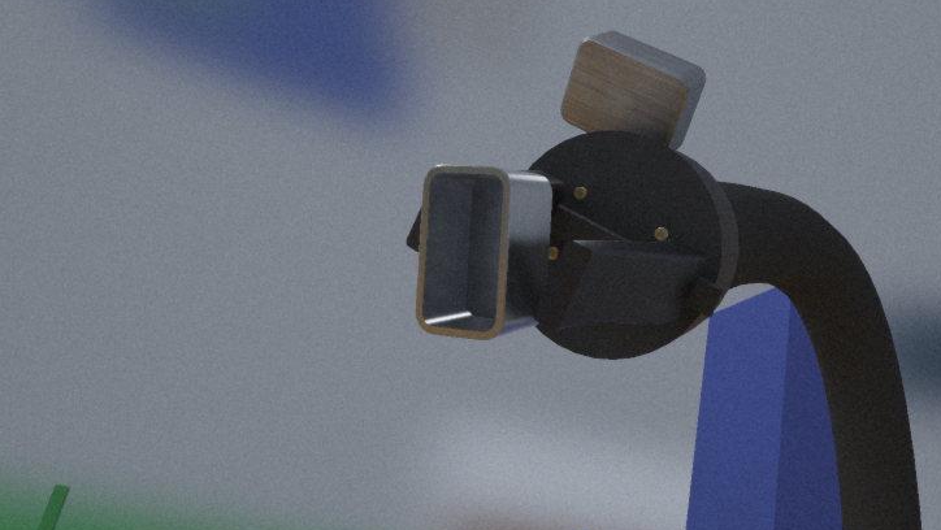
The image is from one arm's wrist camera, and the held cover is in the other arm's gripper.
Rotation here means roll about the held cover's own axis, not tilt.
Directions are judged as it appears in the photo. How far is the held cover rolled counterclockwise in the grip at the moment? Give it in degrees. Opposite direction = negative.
22.9
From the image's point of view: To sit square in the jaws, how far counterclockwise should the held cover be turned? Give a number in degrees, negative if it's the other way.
-22.9
